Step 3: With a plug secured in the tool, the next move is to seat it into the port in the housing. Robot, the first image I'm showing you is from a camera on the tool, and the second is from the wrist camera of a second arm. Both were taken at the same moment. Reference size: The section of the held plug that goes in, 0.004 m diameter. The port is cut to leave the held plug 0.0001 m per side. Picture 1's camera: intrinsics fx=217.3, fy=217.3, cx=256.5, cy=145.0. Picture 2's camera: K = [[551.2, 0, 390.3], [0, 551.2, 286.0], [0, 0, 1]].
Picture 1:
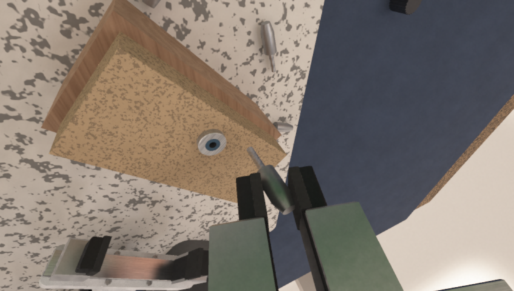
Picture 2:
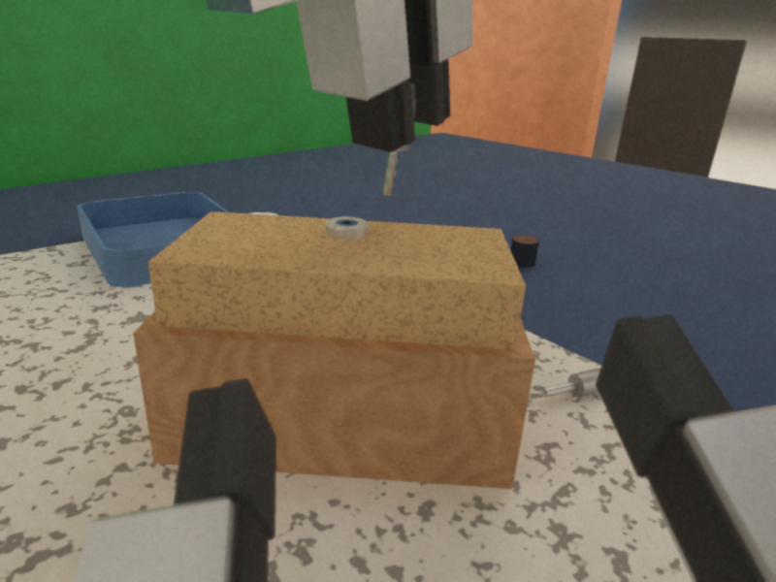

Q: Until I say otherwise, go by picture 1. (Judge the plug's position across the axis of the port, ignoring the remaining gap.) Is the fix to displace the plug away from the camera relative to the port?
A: No
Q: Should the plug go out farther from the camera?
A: No
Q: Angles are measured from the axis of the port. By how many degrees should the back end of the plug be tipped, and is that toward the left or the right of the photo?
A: 2°, toward the left.
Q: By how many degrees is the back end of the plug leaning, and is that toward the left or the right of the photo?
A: 2°, toward the right.
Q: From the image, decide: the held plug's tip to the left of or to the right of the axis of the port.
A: Right
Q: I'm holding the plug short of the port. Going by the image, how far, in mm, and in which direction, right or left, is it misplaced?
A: 17.0 mm, right
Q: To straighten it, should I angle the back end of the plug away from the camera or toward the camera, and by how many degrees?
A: Toward the camera, 6 degrees
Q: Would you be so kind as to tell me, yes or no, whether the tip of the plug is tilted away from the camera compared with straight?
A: No
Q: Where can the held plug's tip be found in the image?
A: (249, 148)
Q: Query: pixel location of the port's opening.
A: (212, 145)
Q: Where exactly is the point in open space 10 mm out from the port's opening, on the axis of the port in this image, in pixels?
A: (217, 156)
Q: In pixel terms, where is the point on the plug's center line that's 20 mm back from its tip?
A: (266, 174)
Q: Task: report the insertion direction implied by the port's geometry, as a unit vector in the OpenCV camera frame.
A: [-0.40, -0.62, 0.68]
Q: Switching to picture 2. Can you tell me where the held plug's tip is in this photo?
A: (387, 194)
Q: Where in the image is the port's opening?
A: (347, 222)
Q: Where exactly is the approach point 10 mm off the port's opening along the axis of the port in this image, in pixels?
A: (347, 196)
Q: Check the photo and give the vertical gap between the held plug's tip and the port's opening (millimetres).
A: 8.6 mm
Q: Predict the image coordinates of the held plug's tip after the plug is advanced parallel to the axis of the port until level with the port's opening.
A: (386, 215)
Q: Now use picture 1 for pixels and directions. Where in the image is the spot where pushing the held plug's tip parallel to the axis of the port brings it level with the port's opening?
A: (243, 139)
